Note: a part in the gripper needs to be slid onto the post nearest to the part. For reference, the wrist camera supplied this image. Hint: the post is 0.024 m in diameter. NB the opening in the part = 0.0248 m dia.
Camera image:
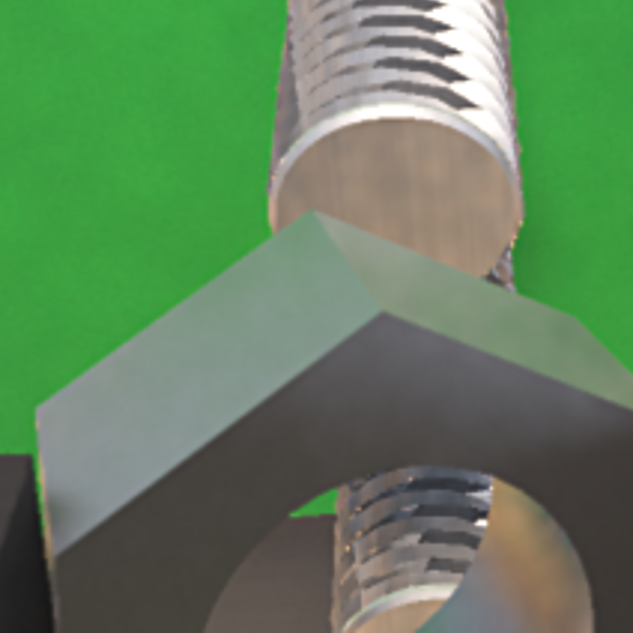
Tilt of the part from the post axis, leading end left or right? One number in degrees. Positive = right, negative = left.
-14
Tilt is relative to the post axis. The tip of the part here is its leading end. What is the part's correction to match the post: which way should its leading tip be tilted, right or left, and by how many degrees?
Right, 14 degrees
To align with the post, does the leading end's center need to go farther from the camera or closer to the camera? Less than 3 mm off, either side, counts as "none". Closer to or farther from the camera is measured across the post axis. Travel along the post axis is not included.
none
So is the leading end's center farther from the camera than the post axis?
no
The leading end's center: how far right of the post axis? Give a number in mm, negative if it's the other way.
-4.8
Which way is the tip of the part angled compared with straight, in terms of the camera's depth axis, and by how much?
Away from the camera, 21°
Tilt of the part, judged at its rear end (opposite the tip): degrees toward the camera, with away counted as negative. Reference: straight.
21°
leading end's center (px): (326, 507)
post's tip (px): (395, 214)
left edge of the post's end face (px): (275, 212)
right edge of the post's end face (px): (514, 216)
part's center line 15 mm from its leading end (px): (378, 617)
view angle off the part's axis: 29 deg
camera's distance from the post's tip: 15.6 cm
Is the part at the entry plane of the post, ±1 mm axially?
no
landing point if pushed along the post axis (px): (342, 194)
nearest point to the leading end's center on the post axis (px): (393, 529)
